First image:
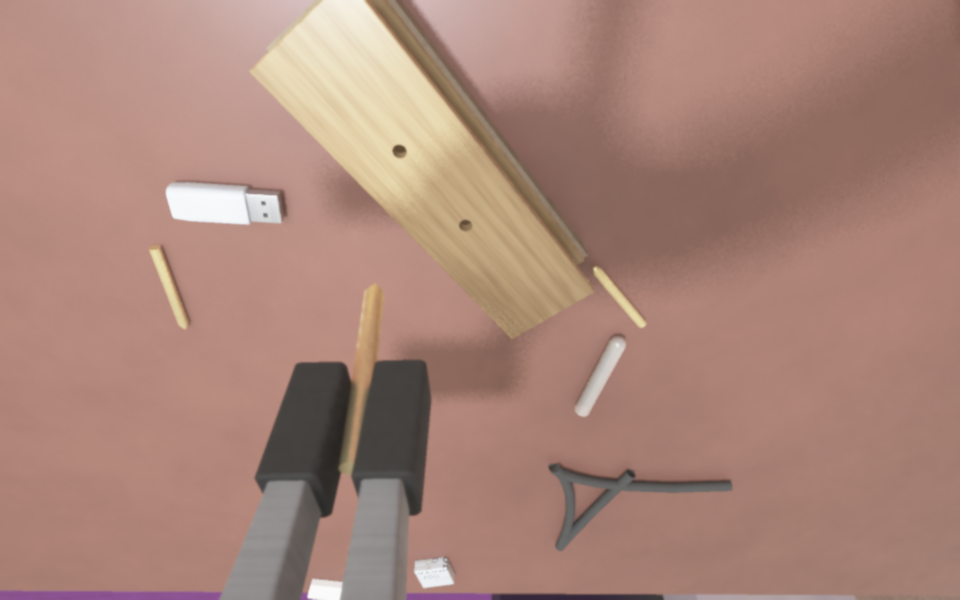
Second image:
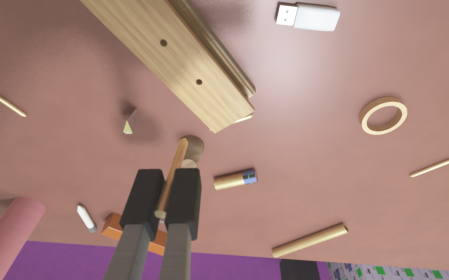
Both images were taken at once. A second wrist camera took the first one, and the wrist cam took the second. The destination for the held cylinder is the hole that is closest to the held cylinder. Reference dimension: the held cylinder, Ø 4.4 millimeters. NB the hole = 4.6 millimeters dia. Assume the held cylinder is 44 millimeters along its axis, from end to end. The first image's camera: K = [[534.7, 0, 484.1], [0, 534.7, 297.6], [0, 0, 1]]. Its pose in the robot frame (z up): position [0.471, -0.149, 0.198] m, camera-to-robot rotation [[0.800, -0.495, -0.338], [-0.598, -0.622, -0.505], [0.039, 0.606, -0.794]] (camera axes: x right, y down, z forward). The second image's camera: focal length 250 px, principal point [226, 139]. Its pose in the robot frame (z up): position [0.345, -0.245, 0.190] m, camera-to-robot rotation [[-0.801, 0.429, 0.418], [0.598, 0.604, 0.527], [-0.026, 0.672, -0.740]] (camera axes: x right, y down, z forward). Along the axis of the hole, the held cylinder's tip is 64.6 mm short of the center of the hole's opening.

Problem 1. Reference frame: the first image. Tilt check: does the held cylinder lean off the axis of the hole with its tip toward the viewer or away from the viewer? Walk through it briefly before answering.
If it were straight, the held cylinder would be seen about 37° from end-on
It's seen about 43° from end-on
Its rear end leans 43 - 37 = 6° away from the viewer, so its tip points toward the viewer
So: toward
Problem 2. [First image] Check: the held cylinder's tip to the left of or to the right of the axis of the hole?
right
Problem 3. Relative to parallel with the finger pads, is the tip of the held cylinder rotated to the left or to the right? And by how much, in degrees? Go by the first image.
left, 3°
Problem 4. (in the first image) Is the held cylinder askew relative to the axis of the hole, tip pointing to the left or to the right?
left
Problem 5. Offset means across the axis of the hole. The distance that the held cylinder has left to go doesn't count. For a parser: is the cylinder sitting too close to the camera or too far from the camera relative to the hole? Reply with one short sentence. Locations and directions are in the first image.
It is too far from the camera.
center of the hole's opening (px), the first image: [399, 151]
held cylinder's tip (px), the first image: [375, 286]
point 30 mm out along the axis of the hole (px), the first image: [389, 194]
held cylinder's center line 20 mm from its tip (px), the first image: [366, 355]
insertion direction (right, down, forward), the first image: [-0.04, -0.61, 0.79]
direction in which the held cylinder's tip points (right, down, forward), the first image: [-0.06, -0.69, 0.72]
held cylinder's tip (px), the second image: [184, 139]
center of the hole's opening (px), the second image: [199, 82]
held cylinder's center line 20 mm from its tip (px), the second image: [175, 167]
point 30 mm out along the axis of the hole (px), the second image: [193, 107]
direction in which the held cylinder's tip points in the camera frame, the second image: [0.05, -0.58, 0.81]
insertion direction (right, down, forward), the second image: [0.03, -0.67, 0.74]
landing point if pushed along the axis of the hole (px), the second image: [198, 75]
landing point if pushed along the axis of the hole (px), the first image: [400, 167]
